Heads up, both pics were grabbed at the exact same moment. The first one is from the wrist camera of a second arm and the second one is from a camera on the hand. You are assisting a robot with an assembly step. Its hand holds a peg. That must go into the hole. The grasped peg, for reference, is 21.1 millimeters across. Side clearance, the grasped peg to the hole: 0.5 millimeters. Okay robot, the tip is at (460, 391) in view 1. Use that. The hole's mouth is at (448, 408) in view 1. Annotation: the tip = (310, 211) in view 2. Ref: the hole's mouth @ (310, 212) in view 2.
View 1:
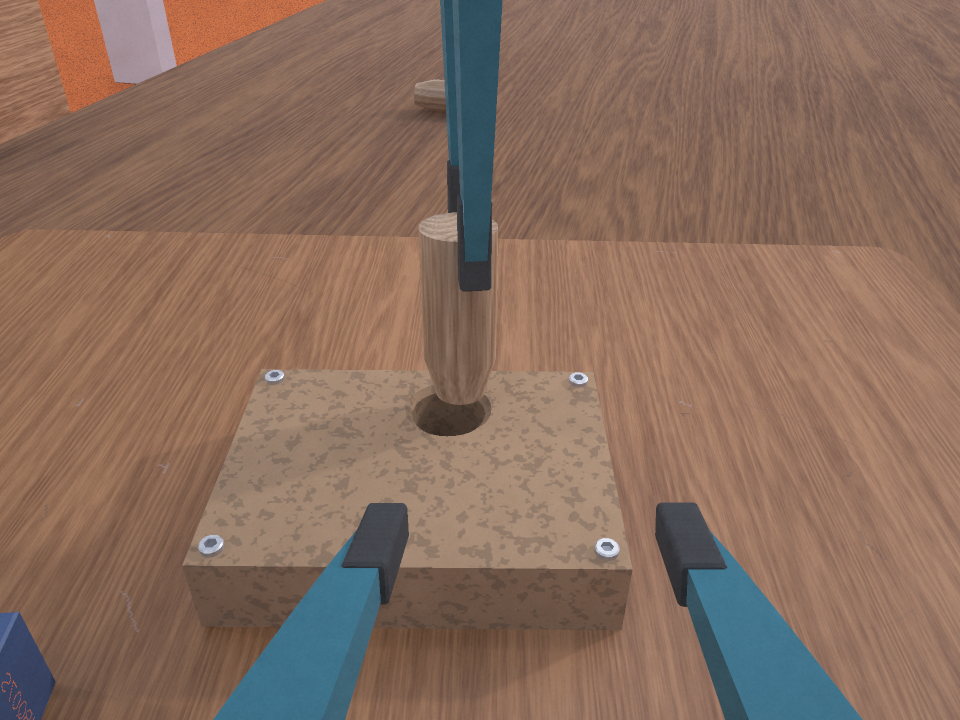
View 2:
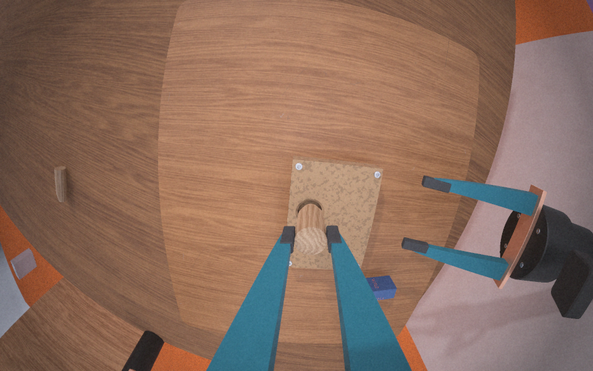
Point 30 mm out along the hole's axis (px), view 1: (446, 324)
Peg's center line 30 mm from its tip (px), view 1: (459, 301)
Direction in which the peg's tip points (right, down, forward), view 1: [0.00, 0.86, 0.51]
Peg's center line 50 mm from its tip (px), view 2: (310, 240)
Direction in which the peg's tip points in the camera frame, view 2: [0.06, -0.26, 0.96]
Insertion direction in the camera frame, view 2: [-0.01, -0.26, 0.96]
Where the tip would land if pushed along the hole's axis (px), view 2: (310, 208)
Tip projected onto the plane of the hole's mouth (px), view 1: (460, 407)

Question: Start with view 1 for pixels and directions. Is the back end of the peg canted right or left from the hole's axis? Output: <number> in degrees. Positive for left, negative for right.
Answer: +0.2

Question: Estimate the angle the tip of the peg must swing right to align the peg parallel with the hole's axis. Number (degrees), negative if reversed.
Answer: -0.2

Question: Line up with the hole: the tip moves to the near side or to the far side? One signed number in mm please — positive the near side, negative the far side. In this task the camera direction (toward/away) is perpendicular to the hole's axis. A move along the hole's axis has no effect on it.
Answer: +0.3

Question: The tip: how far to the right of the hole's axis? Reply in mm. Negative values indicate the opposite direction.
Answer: +3.6

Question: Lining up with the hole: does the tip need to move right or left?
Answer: Left

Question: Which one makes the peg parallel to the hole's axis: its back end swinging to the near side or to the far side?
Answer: Near side

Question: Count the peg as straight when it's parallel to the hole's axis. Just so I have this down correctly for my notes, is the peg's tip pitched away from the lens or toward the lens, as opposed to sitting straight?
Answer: Toward
